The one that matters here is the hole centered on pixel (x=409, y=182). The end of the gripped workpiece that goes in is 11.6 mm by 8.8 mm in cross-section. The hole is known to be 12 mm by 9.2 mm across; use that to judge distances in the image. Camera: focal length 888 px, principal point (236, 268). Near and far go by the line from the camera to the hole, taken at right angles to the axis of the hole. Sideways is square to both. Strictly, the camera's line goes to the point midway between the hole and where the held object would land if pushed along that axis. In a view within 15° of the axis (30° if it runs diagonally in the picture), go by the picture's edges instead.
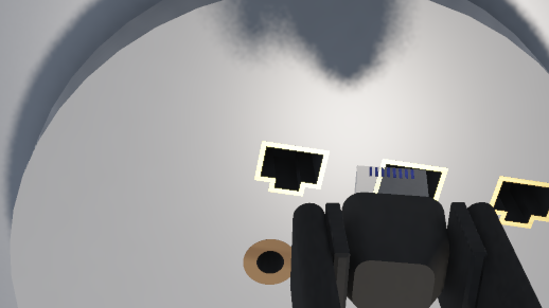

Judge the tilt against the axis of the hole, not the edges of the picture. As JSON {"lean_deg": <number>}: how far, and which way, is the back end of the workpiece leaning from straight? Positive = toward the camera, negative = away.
{"lean_deg": 4}
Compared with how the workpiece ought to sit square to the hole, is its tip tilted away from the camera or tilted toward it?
Away from the camera
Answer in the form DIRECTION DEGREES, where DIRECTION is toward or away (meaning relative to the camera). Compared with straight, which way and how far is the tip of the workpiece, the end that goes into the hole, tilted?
away 4
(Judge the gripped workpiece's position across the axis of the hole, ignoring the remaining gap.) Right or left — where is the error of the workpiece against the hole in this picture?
Left
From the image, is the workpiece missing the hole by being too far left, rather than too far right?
Yes
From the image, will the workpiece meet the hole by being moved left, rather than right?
No
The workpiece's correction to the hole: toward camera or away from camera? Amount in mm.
Away from camera, 17 mm.
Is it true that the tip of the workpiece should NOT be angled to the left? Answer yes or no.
no
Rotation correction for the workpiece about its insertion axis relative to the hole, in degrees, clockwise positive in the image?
+9
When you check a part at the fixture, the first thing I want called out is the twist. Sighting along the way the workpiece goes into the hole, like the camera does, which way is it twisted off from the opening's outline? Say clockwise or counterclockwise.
counterclockwise
